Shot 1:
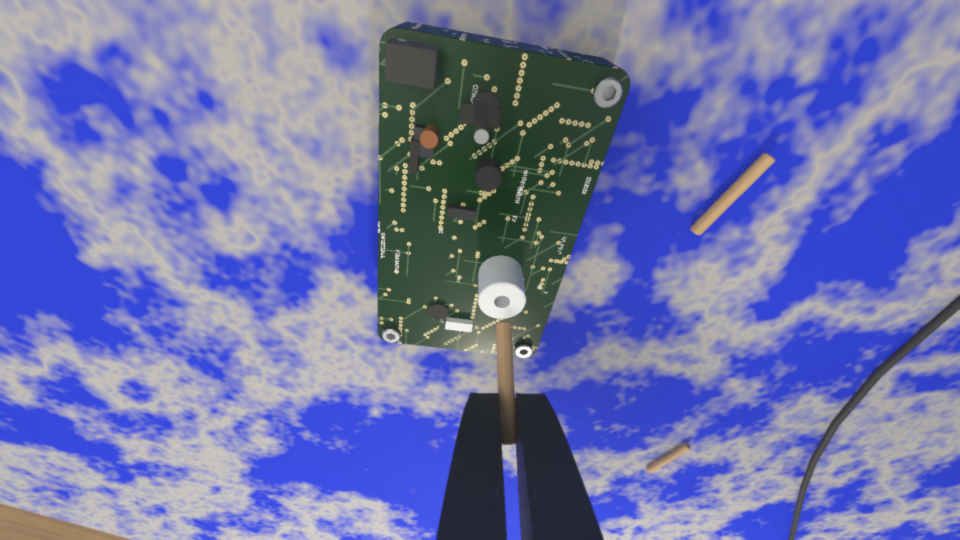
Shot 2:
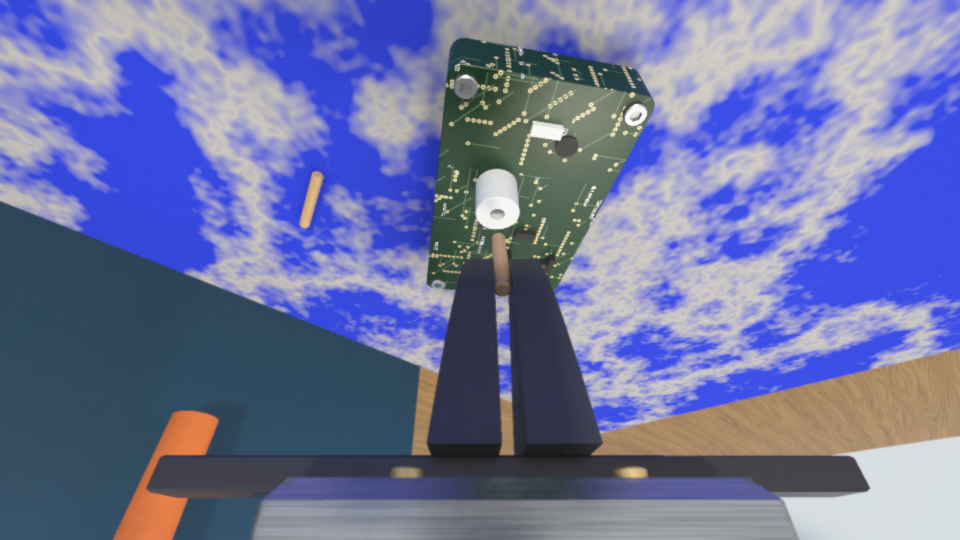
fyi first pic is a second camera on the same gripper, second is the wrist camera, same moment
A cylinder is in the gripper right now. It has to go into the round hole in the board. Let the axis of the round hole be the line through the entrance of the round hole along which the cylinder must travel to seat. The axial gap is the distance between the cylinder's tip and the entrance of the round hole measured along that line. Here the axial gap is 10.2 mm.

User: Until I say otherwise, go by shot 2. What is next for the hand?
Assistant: Swing the cylinder's tail end 23° away from the camera, pivoting on its tip. Shift the cylinder 0.7 mm toward the camera. Then guide it straight in.
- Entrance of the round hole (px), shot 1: (502, 301)
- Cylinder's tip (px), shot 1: (503, 323)
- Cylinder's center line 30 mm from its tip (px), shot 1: (508, 438)
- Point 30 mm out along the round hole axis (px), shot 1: (506, 383)
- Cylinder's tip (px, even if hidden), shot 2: (498, 238)
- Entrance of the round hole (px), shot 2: (497, 214)
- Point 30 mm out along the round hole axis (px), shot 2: (500, 288)
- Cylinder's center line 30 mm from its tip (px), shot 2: (502, 287)
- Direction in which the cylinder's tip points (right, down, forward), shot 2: [0.01, -0.48, 0.88]
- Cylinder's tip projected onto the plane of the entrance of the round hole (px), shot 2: (497, 216)
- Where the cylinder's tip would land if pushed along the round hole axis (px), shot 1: (502, 300)
